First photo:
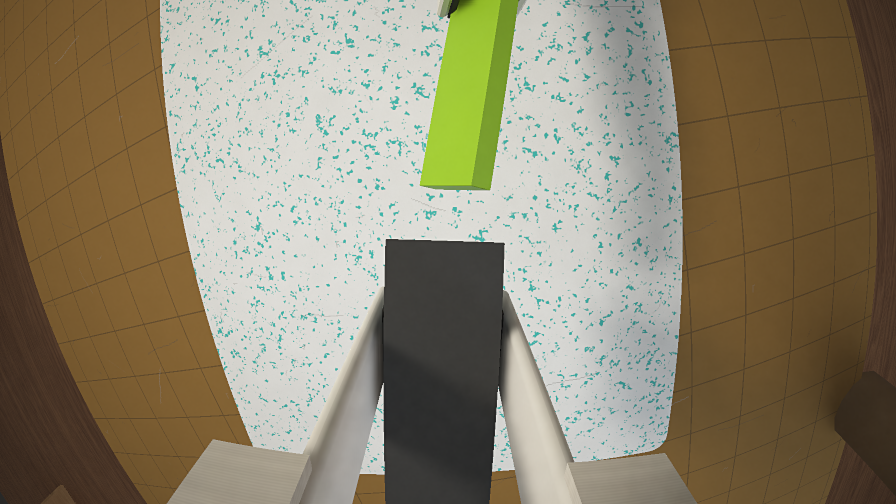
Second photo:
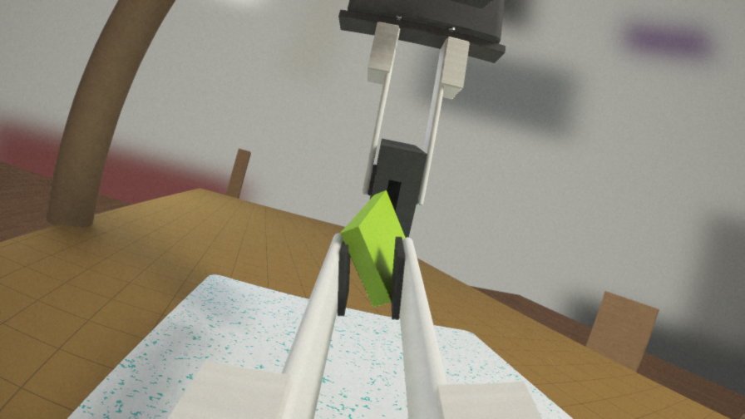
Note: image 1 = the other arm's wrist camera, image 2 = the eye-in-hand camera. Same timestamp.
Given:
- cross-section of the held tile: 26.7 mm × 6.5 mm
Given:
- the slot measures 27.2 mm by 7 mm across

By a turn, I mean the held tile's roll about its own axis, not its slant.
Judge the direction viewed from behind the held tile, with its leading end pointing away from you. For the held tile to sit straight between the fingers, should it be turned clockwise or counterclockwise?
clockwise
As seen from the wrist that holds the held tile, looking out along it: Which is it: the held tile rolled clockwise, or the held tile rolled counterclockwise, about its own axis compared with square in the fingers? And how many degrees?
counterclockwise, 26°
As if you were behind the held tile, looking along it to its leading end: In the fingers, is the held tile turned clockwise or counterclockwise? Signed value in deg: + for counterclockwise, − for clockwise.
26
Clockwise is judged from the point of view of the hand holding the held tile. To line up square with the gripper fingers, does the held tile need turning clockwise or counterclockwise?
clockwise
